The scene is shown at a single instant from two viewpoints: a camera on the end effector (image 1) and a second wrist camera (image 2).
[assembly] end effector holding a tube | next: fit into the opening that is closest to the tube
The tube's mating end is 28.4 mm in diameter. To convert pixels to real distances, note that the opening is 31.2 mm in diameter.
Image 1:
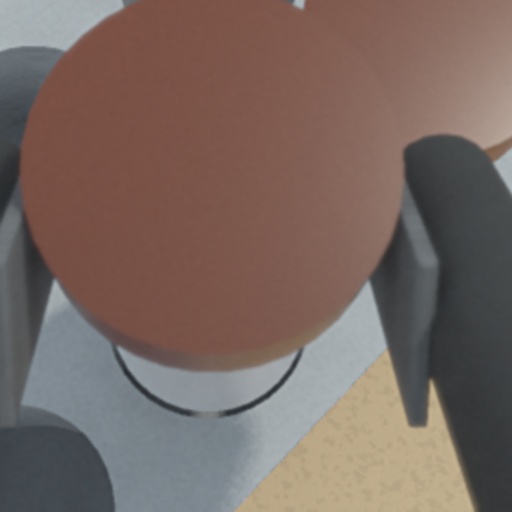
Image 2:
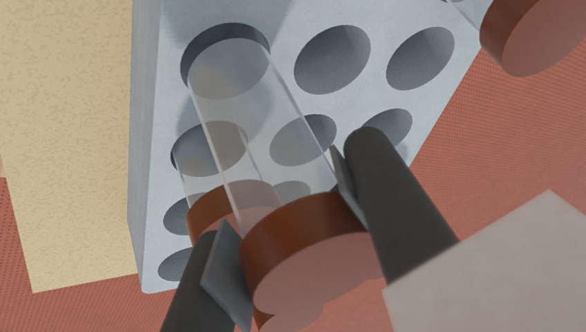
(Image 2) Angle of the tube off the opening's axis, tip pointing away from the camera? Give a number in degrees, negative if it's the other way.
0
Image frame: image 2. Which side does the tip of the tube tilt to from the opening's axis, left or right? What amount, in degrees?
0 deg
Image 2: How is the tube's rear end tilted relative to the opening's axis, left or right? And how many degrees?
0 deg
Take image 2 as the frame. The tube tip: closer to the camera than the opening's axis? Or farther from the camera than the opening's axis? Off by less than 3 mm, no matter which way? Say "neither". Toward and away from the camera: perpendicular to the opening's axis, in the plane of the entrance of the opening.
neither
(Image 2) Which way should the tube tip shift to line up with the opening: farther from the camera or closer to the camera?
farther
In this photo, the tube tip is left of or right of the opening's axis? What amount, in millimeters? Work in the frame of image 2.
left, 0.3 mm
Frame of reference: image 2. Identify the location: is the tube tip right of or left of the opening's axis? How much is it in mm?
left, 0.3 mm
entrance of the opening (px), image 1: [208, 314]
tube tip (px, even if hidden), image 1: [208, 313]
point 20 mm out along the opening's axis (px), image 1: [207, 288]
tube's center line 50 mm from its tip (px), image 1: [210, 232]
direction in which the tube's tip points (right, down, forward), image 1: [-0.01, 0.34, 0.94]
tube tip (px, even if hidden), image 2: [230, 73]
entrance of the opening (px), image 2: [226, 63]
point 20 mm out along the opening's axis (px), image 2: [244, 102]
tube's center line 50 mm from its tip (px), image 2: [283, 190]
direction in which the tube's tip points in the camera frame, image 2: [-0.36, -0.73, 0.58]
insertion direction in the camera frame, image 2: [-0.36, -0.72, 0.59]
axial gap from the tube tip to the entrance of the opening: 6.6 mm
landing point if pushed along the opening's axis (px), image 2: [224, 61]
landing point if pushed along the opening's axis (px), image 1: [208, 321]
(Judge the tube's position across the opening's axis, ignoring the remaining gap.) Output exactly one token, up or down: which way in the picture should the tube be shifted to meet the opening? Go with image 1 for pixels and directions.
up
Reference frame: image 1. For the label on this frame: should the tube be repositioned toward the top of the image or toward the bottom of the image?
Top
